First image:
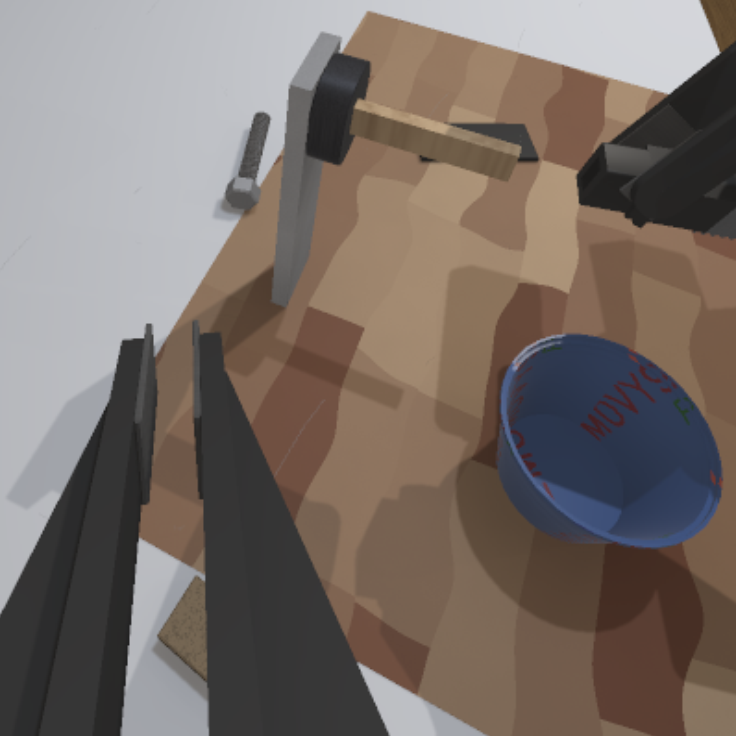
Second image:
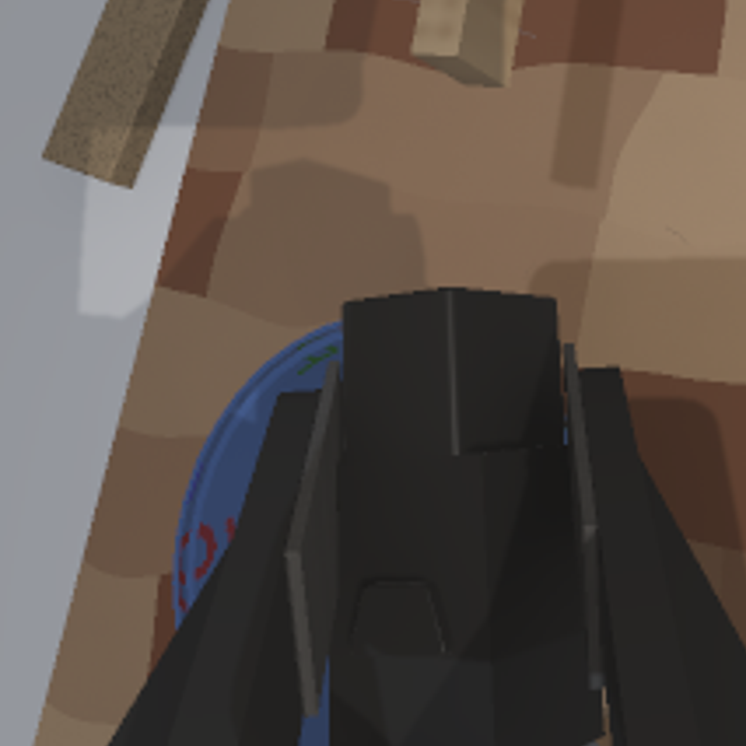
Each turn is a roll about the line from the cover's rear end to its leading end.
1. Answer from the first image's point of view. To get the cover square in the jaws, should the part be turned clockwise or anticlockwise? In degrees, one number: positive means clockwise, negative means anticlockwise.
-30
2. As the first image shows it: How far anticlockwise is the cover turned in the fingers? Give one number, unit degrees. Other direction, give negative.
-30
